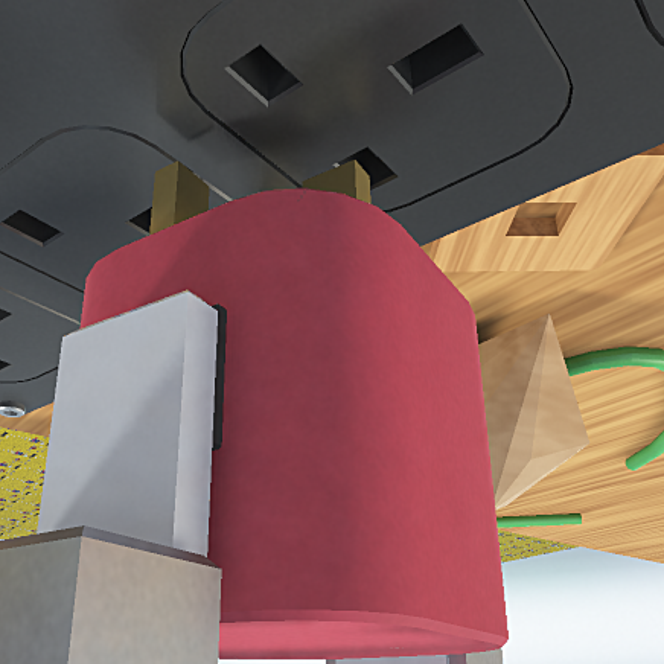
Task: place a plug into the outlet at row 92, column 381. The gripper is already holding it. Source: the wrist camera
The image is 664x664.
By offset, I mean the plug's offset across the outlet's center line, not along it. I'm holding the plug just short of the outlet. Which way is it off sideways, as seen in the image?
Left.
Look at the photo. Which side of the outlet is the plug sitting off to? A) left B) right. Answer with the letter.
A
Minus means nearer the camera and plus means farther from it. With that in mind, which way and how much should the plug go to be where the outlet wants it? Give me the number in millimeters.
-13.1 mm
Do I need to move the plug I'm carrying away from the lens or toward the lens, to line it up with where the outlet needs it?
I need to move it toward the lens.
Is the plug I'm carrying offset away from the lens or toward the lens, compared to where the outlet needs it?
It's offset away from the lens.
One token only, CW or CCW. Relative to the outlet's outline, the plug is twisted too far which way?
CW
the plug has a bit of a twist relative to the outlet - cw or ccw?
cw
